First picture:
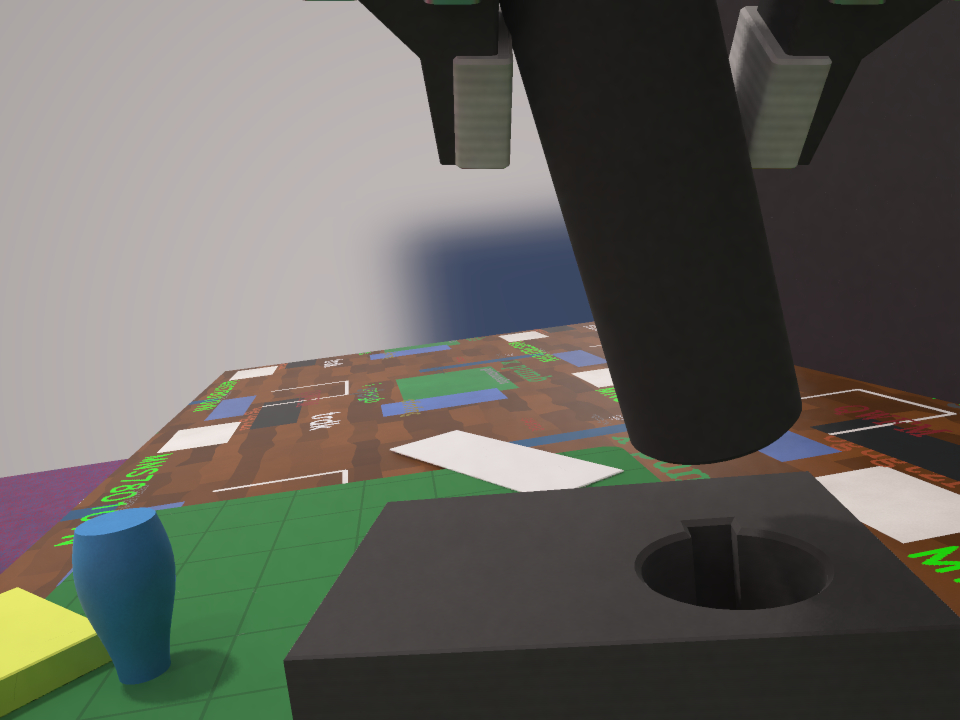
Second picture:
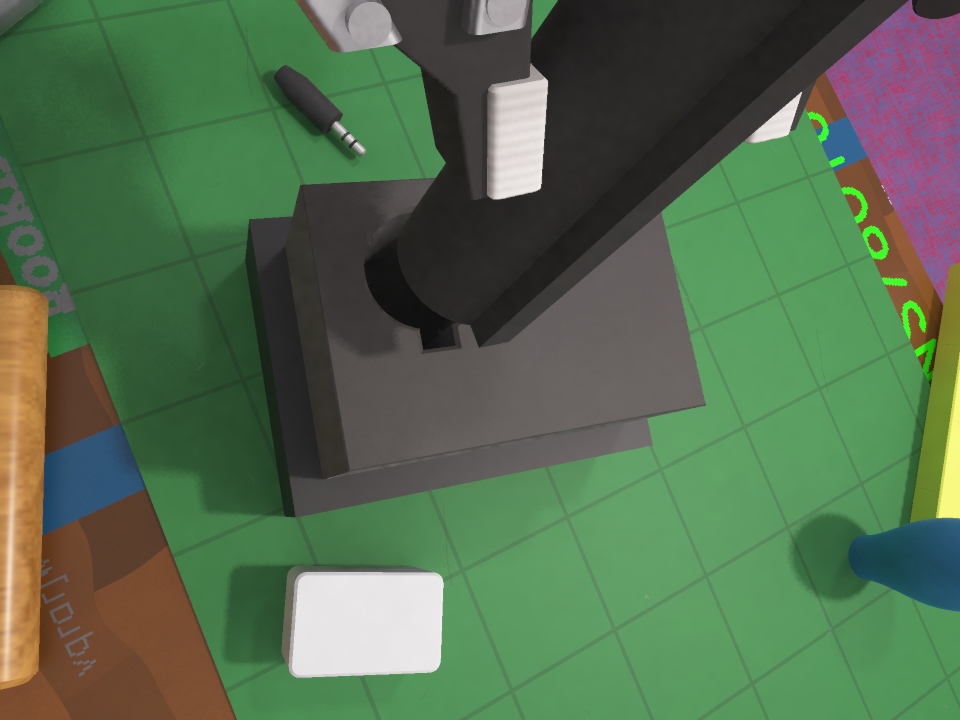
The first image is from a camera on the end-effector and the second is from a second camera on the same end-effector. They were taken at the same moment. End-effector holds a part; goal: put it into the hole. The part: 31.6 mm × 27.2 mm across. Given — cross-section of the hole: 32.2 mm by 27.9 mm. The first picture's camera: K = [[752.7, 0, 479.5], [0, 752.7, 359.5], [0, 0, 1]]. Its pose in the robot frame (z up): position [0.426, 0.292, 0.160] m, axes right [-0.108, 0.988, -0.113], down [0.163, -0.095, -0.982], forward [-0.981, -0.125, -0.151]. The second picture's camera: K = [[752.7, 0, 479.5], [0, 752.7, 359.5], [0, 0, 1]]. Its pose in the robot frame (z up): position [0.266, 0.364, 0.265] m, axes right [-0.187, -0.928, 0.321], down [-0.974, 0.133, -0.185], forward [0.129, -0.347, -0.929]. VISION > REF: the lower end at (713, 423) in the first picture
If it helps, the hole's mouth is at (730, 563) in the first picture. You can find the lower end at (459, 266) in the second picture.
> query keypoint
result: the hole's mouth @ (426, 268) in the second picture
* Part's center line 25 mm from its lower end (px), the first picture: (676, 280)
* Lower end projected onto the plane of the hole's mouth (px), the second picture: (431, 294)
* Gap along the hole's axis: 21.3 mm
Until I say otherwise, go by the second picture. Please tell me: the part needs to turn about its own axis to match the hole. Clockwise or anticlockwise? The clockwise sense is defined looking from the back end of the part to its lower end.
Clockwise
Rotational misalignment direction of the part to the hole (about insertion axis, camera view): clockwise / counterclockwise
counterclockwise
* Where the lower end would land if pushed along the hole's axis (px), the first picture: (722, 547)
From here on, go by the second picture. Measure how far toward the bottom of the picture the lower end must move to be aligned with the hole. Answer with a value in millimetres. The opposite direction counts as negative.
-6.0
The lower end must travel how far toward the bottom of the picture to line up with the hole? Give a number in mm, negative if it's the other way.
-6.0
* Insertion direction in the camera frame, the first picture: [0.11, 0.98, 0.15]
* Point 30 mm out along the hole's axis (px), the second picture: (466, 221)
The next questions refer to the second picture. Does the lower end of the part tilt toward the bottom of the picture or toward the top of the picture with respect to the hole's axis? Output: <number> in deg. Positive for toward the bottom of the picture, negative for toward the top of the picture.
13
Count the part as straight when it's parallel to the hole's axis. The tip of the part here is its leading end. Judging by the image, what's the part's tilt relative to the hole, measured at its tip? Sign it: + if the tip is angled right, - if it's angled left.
-9°
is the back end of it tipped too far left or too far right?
right
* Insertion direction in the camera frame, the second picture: [-0.32, 0.18, 0.93]
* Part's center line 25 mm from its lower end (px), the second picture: (521, 195)
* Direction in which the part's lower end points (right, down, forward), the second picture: [-0.45, 0.39, 0.80]
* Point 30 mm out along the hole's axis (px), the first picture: (717, 377)
